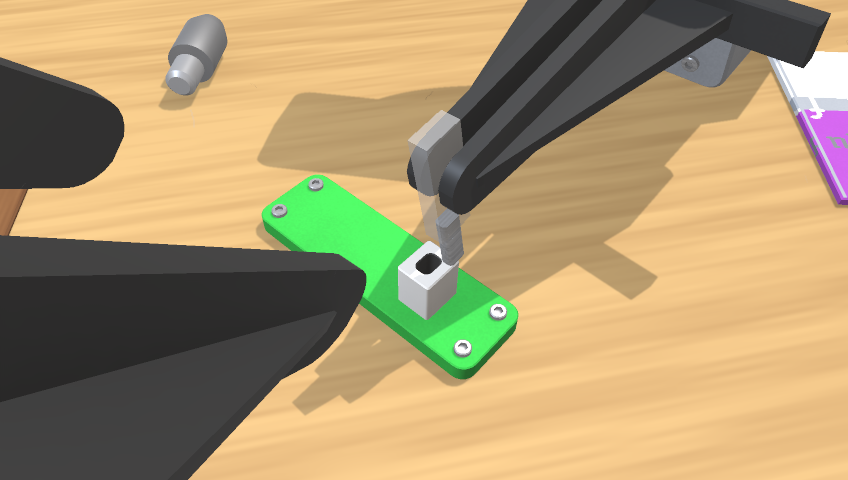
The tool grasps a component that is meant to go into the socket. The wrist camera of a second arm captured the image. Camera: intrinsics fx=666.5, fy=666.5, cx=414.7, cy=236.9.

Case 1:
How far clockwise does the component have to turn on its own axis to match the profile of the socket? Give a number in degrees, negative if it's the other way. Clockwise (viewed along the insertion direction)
0
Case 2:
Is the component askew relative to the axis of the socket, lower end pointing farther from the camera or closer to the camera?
Farther
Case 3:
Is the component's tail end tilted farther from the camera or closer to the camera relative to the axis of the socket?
Closer
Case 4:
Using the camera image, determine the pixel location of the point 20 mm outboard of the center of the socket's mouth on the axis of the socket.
[430, 214]
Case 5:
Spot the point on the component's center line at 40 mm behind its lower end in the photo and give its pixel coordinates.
[437, 152]
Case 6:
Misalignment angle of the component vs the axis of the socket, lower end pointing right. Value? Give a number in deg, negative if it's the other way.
7
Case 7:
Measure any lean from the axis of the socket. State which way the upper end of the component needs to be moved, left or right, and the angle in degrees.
Right, 7 degrees
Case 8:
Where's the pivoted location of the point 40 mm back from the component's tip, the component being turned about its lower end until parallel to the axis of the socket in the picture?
[461, 142]
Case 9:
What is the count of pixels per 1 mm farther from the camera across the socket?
2.9
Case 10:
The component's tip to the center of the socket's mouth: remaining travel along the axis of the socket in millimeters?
5.7 mm
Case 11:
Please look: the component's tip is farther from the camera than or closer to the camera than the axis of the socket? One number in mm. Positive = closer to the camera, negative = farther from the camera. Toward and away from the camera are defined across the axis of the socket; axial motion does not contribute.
1.6
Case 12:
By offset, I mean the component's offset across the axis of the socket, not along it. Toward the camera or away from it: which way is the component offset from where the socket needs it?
Toward
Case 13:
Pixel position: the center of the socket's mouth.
[428, 263]
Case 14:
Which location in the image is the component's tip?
[453, 256]
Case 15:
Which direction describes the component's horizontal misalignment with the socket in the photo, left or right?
Right
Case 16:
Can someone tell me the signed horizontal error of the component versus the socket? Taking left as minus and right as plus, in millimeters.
+6.5 mm
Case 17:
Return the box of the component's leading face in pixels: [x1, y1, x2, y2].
[442, 247, 464, 266]
